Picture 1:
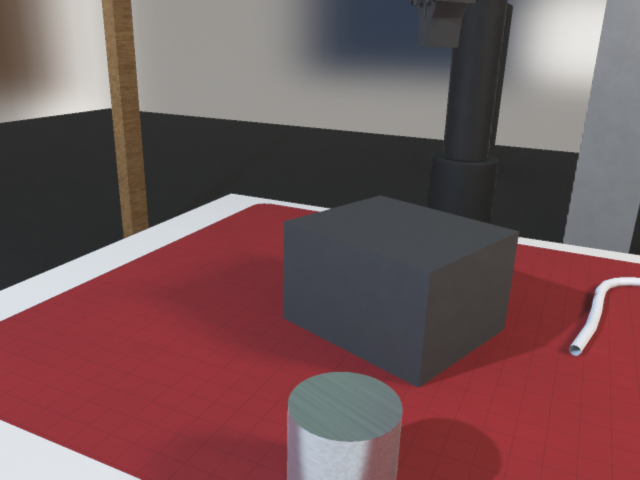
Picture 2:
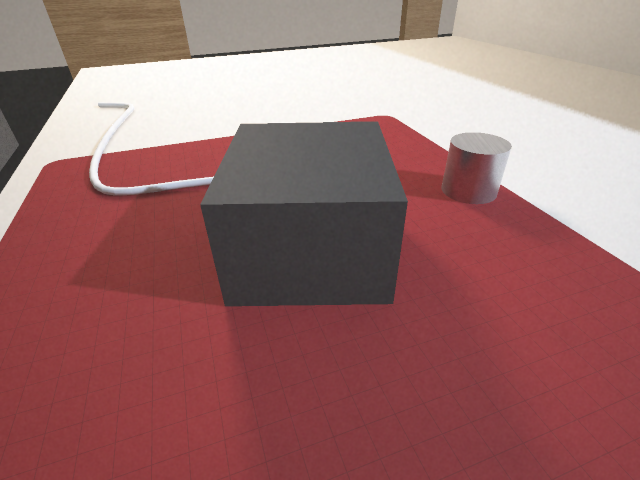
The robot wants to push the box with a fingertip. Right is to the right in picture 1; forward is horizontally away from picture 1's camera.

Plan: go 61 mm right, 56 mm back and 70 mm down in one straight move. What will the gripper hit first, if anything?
Nothing
